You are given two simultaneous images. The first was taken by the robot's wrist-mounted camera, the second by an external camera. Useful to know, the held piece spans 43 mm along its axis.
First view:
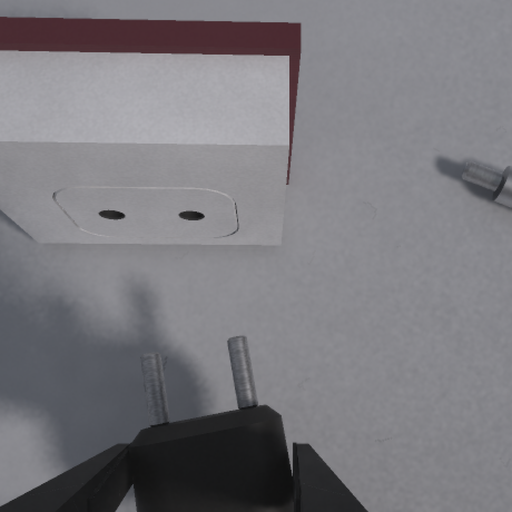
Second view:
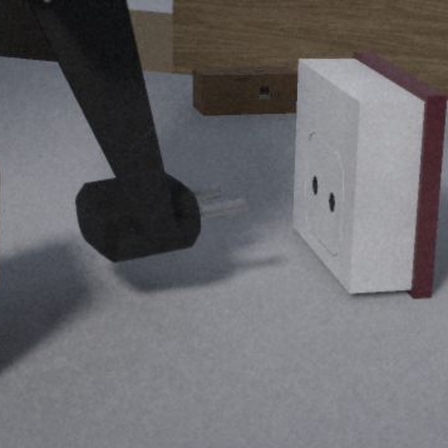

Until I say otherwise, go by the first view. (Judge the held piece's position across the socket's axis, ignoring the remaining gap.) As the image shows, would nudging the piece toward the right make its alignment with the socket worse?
Yes
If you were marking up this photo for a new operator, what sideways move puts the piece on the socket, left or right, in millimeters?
Left, 11.2 mm
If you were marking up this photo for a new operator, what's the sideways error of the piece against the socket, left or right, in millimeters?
Right, 11.2 mm
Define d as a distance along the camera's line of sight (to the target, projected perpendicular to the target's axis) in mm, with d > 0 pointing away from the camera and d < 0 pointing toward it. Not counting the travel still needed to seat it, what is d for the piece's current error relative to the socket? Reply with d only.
-5.3
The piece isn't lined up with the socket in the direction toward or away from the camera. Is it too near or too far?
Too near
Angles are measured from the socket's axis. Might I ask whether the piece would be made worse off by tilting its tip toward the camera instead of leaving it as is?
Yes
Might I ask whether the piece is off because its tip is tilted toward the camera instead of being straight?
Yes
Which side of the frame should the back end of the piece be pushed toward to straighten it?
Left
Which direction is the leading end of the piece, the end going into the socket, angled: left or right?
left
